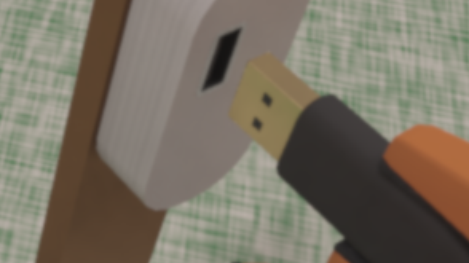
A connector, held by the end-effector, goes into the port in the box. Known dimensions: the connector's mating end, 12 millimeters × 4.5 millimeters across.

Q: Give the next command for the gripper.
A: It's lined up and straight, so guide it straight in.
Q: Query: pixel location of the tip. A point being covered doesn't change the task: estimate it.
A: [247, 83]
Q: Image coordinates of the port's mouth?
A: [220, 60]
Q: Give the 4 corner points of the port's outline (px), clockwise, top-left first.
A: [219, 36], [242, 26], [222, 82], [199, 92]
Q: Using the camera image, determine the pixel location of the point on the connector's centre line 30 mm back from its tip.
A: [395, 217]
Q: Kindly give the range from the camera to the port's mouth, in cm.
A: 19.4 cm
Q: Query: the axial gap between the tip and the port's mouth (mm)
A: 6.0 mm
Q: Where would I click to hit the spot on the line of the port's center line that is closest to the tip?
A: [247, 83]
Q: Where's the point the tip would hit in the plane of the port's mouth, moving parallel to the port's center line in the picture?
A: [220, 60]
